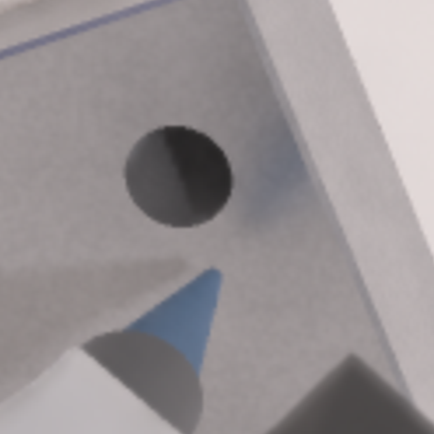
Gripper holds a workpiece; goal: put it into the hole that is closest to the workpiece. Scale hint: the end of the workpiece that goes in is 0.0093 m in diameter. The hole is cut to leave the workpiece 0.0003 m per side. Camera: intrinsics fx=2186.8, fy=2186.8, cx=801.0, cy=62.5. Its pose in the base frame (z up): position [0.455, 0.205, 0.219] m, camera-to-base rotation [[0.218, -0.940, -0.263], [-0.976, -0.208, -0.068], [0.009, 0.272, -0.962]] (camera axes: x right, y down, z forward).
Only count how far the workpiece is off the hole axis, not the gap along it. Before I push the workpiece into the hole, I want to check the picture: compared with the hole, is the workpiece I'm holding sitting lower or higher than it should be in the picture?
lower
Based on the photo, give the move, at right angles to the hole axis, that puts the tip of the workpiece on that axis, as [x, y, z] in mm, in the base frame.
[6.1, 5.8, 0.0]
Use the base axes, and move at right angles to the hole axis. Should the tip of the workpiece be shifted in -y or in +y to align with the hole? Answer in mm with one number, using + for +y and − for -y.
5.8
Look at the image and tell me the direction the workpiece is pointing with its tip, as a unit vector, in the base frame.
[0.00, 0.00, -1.00]
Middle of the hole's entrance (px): (178, 177)
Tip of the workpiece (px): (212, 277)
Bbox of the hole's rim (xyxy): [124, 126, 232, 227]
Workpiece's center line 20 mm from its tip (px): (151, 367)
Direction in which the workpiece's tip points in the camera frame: [-0.01, -0.27, 0.96]
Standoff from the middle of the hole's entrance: 7.0 mm
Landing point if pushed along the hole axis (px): (231, 250)
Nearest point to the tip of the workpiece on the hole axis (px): (158, 202)
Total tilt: 0°
